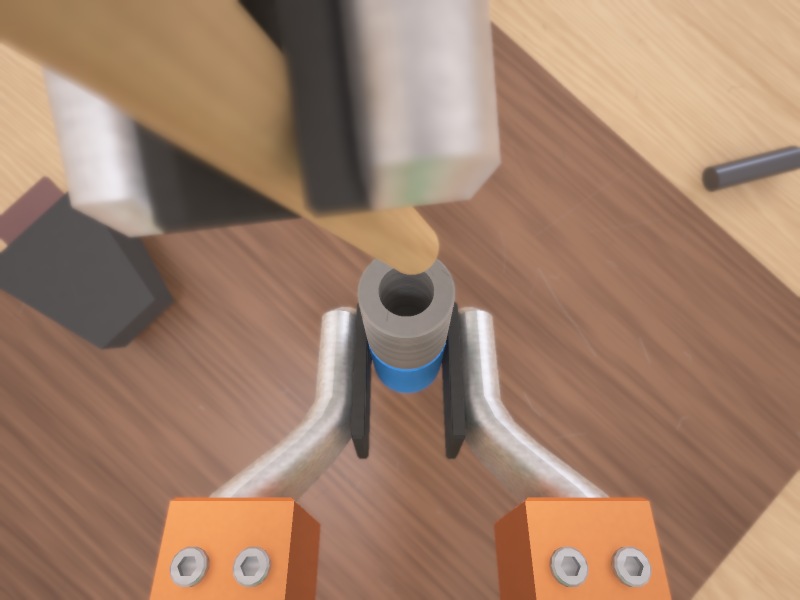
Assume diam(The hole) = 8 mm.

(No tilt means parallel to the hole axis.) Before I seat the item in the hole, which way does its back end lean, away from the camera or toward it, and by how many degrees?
Toward the camera, by 17 degrees.
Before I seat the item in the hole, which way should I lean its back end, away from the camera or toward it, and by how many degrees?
Away from the camera, by 17 degrees.
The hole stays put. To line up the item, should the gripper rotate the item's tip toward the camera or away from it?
Rotate the tip 17° toward the camera.
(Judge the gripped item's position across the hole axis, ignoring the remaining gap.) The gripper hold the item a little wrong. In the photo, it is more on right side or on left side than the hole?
Right side
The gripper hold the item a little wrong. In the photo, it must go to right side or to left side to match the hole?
Left side
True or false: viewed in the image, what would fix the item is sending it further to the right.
False
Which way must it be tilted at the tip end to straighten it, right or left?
left
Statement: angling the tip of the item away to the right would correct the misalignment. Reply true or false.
false
